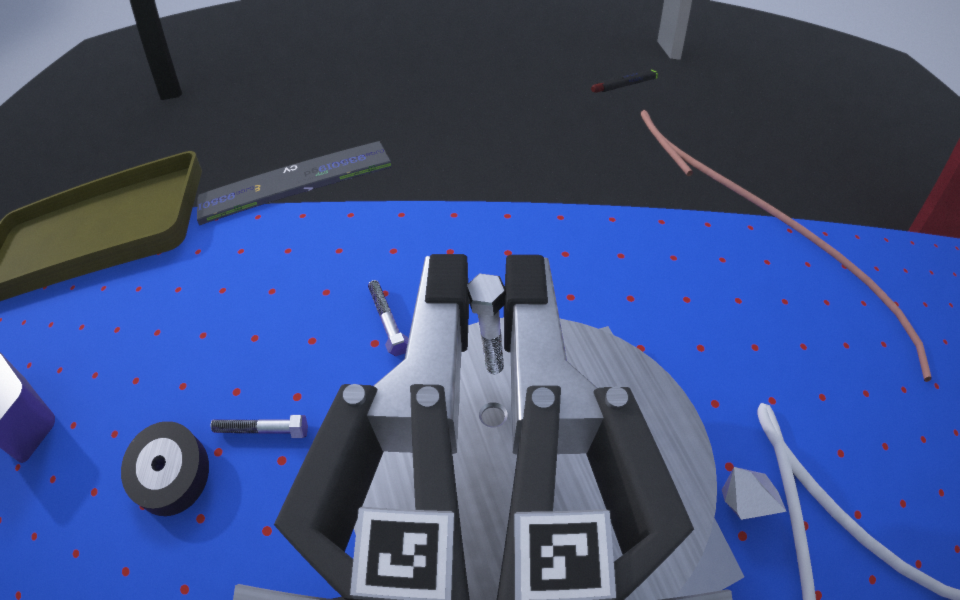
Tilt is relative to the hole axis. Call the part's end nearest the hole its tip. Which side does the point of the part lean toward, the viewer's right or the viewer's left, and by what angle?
The viewer's right, 4.0°
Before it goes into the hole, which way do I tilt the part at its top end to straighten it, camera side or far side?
Far side
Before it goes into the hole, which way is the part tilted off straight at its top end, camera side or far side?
Camera side
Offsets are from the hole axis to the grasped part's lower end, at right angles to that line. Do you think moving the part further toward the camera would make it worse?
No
